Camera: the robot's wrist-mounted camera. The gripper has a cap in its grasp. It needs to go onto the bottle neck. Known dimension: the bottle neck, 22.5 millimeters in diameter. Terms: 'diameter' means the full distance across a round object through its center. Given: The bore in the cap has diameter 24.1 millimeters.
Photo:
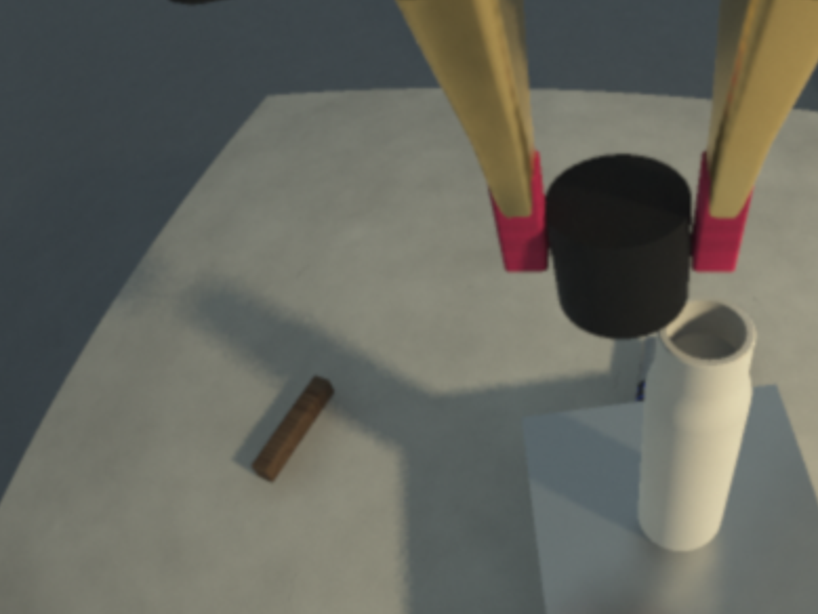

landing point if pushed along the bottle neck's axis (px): [622, 329]
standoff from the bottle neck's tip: 12 mm
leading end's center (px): [623, 289]
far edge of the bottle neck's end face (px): [707, 295]
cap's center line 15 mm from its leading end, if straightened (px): [624, 236]
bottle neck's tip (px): [706, 329]

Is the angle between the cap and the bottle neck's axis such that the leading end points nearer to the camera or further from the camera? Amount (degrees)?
3° further

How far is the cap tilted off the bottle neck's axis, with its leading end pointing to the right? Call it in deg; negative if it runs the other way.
3
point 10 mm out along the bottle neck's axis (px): [711, 297]
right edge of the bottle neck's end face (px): [754, 333]

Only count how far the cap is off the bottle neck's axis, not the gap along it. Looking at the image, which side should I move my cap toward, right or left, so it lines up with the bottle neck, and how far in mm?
Right, 19 mm
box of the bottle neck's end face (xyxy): [659, 295, 753, 365]
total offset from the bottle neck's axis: 19 mm
